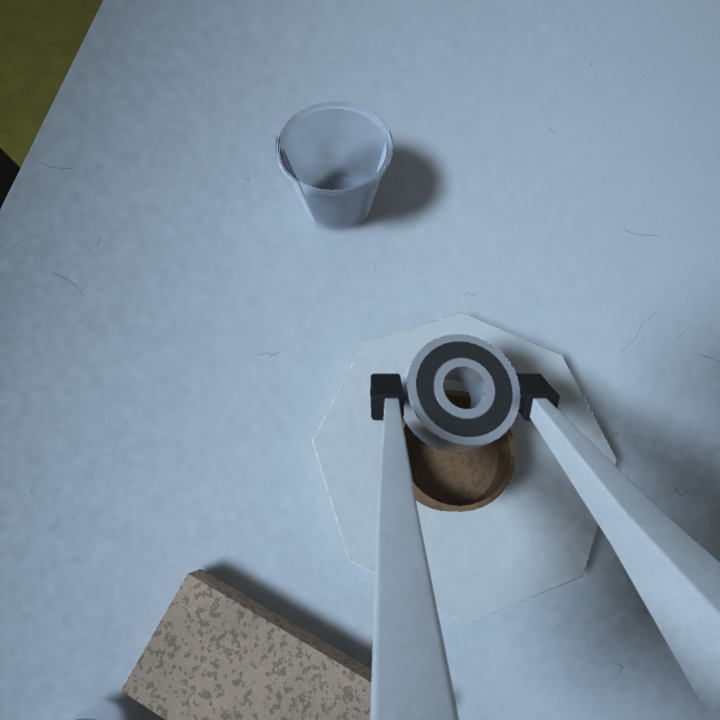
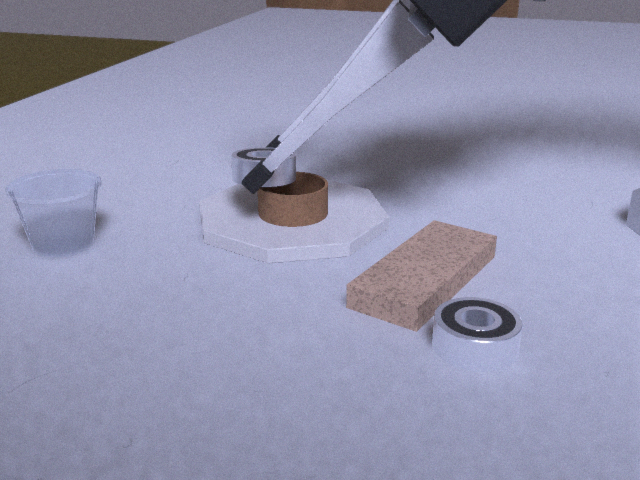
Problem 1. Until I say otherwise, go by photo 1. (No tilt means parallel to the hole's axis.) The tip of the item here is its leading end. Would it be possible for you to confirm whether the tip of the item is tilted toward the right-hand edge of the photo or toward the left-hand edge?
It is tilted toward the left-hand edge.

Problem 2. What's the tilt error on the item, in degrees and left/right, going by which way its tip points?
6° left

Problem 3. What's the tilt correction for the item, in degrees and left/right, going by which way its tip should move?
6° right

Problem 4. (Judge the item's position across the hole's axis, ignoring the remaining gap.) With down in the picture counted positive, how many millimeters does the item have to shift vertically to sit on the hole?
15 mm

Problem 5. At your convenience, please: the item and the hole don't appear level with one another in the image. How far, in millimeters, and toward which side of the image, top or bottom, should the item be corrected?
Toward the bottom, 15 mm

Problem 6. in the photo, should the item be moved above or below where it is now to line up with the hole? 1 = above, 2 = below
2

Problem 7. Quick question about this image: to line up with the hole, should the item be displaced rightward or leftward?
It should be displaced rightward.

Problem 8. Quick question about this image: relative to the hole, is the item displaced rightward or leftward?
It's displaced leftward.
